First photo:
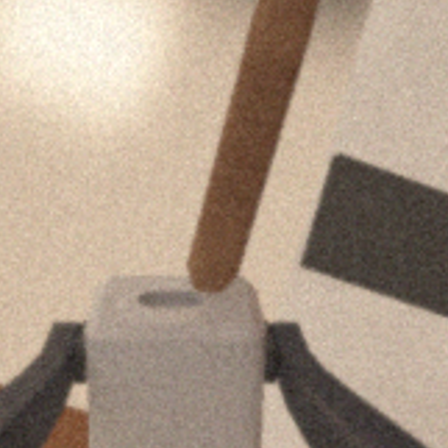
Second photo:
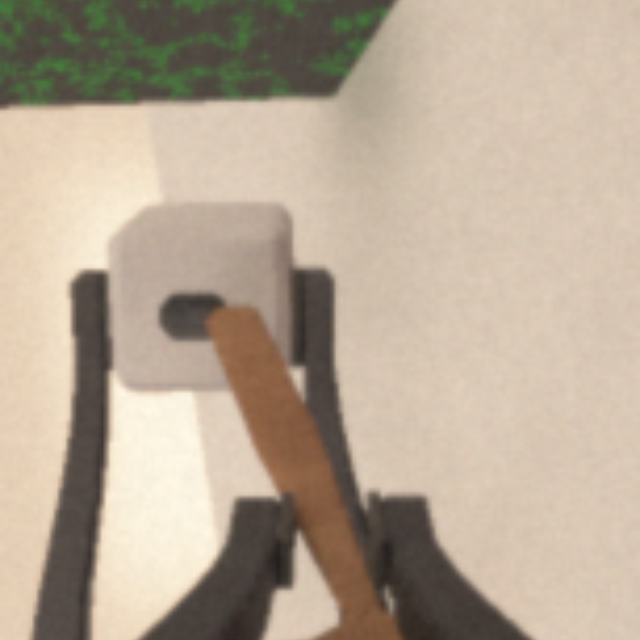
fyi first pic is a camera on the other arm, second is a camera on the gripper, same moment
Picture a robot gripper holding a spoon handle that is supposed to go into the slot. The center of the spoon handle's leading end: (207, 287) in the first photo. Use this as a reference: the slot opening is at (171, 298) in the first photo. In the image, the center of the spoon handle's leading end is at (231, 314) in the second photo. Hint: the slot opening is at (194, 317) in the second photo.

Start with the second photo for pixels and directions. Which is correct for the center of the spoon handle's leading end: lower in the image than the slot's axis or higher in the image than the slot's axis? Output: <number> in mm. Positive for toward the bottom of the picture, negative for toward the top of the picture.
-1

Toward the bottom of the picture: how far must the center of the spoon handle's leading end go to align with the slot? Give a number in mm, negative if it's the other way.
+1

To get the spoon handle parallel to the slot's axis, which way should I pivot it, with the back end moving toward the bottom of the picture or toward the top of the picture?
up

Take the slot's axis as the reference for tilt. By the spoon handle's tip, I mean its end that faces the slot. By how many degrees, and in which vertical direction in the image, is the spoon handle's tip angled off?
11° up

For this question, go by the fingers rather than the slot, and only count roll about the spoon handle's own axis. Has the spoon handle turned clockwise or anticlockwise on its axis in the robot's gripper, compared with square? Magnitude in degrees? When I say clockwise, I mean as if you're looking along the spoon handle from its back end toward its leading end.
anticlockwise, 3 degrees

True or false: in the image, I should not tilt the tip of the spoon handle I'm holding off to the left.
True

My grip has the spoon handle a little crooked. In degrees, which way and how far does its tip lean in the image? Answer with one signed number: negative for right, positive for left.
13°

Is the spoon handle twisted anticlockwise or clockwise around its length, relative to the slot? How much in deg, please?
anticlockwise, 4 degrees

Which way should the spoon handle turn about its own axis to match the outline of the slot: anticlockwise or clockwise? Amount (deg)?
clockwise, 4 degrees

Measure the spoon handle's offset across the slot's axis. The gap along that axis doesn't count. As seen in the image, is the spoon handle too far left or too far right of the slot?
Too far right

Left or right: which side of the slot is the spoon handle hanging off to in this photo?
right
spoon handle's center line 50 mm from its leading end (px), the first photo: (282, 22)
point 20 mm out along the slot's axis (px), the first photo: (171, 194)
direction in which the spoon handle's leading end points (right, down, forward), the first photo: [-0.22, 0.80, 0.55]
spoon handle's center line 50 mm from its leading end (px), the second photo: (286, 440)
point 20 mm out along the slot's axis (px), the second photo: (183, 339)
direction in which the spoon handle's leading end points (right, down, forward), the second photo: [-0.22, -0.47, 0.85]
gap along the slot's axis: 2 mm
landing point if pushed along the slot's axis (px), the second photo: (231, 312)
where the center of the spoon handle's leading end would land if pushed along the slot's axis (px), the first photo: (207, 297)

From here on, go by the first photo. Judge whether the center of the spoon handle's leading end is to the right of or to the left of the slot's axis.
right
